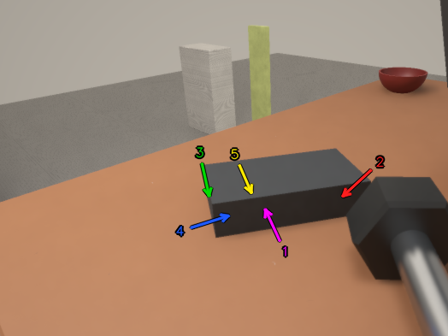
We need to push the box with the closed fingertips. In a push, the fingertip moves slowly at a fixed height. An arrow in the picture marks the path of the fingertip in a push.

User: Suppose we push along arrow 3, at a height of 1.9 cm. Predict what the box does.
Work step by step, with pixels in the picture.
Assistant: The push goes from (202, 163) to (209, 195).
In the picture, it goes mostly down.
The center of mass is at (282, 188).
The push's line passes left of the center of mass.
Pushing down, left of the center of mass, turns it counterclockwise.
Answer: It slides, and turns counterclockwise by about 25° (seen from above).
